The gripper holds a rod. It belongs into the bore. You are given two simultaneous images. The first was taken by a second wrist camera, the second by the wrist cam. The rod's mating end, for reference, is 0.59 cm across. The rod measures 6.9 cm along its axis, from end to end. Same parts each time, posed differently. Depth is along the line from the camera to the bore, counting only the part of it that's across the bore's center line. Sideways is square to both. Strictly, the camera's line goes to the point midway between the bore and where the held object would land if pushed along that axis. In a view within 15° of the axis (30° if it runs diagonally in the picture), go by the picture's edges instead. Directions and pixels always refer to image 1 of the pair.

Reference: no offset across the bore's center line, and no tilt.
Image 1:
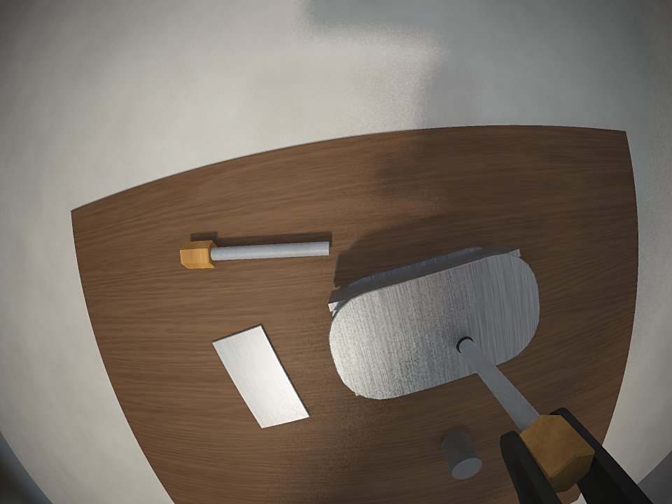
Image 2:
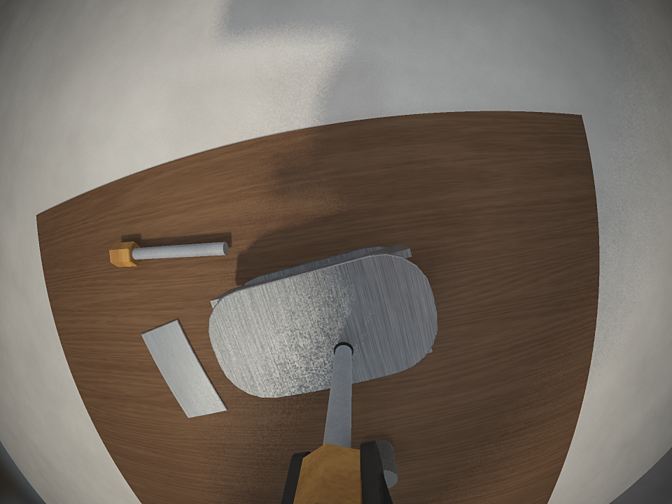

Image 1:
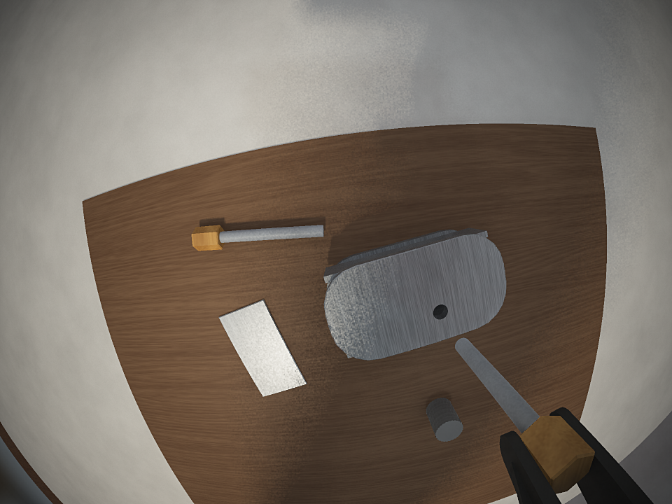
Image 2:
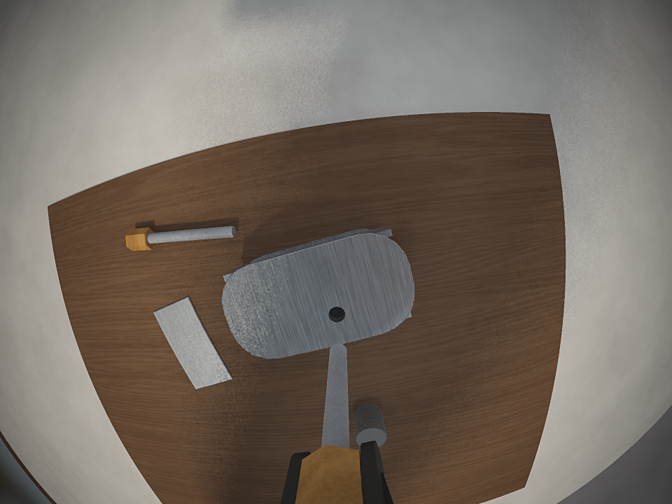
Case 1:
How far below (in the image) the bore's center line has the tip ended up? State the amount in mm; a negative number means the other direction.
4
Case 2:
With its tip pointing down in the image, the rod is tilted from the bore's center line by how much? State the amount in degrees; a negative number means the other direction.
1
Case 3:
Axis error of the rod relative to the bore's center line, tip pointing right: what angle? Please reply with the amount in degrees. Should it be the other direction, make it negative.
0
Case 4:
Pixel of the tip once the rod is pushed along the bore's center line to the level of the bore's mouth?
[441, 320]

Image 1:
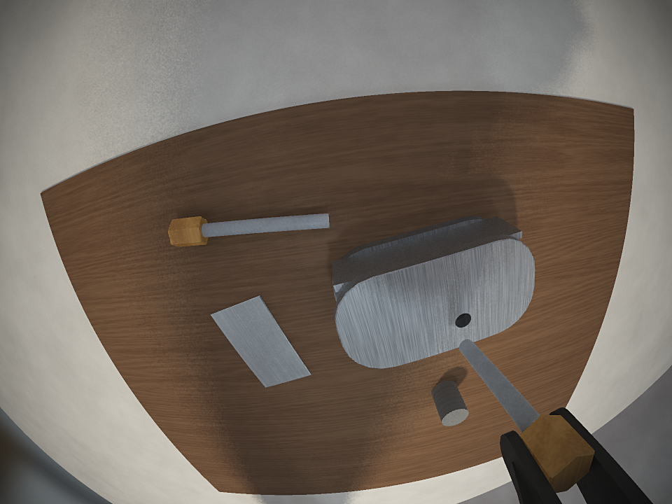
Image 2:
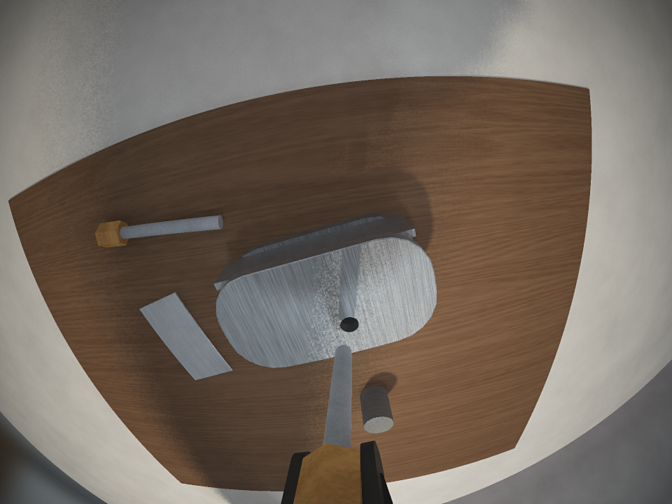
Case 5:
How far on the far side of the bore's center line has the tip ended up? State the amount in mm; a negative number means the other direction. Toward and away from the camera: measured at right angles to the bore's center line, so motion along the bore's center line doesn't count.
1
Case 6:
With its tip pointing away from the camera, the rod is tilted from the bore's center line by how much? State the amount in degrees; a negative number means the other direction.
16
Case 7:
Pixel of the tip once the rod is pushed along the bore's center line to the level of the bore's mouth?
[455, 327]

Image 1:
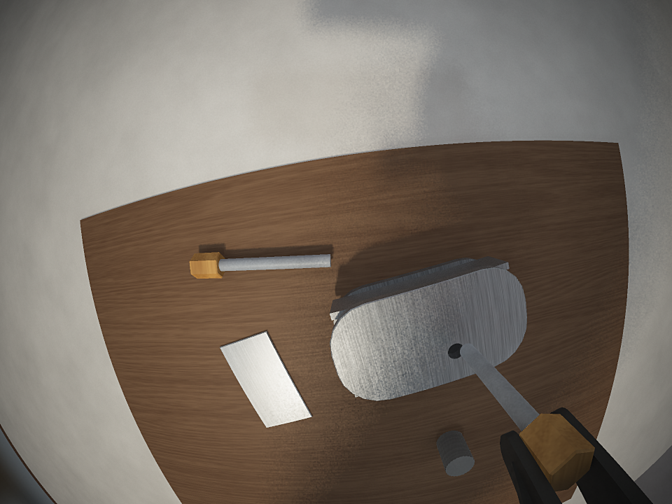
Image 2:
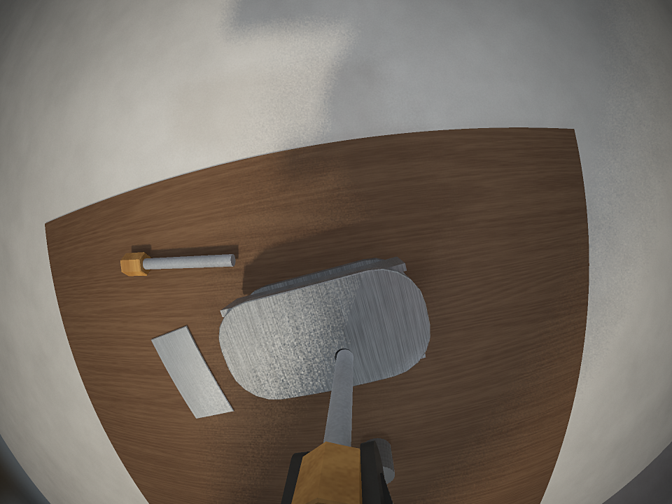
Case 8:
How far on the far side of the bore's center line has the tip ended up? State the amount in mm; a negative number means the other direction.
-3
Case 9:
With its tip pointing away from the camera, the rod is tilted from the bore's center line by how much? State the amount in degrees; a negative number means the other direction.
2
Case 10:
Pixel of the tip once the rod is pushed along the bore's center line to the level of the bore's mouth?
[458, 340]
